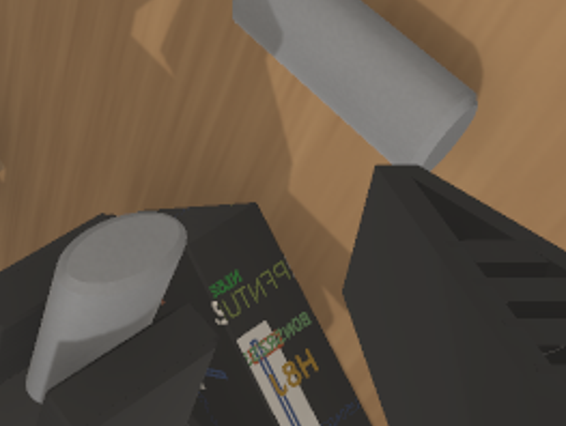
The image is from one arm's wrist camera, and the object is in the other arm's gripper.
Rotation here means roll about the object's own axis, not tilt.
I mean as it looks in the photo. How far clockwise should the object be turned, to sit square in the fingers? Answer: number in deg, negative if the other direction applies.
-5
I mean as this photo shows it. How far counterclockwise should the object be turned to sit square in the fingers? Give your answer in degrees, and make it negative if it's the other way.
5
